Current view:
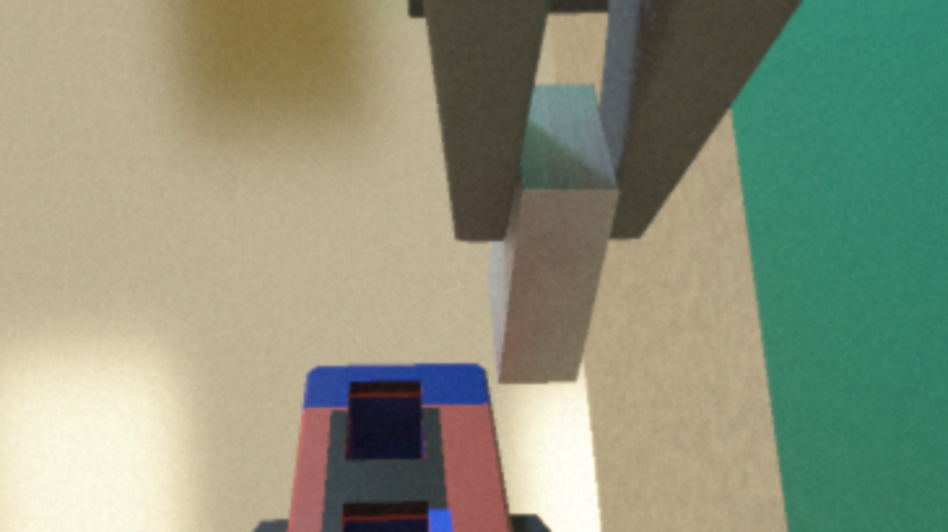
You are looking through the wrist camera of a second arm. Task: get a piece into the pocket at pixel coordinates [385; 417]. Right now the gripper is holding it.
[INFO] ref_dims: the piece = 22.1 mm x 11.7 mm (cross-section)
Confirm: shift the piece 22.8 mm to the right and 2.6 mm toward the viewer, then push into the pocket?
Not yet. That move goes the wrong way. Tilt the piece's back end 17.5 deg away from the viewer, pivoting on its tip. Shift the piece 22.8 mm to the left and 2.6 mm toward the viewer. Then guide it straight in.
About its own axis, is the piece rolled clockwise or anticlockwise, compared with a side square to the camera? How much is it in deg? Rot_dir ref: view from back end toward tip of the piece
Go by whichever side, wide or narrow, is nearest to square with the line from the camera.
anticlockwise, 12.0 deg
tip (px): x=530, y=329
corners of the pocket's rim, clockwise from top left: x=349, y=381, x=421, y=379, x=425, y=458, x=344, y=460
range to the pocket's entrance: 15.9 cm
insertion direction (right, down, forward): [0.00, 0.82, 0.57]
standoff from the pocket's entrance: 15.4 mm
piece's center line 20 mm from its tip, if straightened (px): x=538, y=208
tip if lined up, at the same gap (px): x=382, y=335
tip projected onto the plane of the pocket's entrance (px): x=524, y=411
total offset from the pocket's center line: 22.9 mm
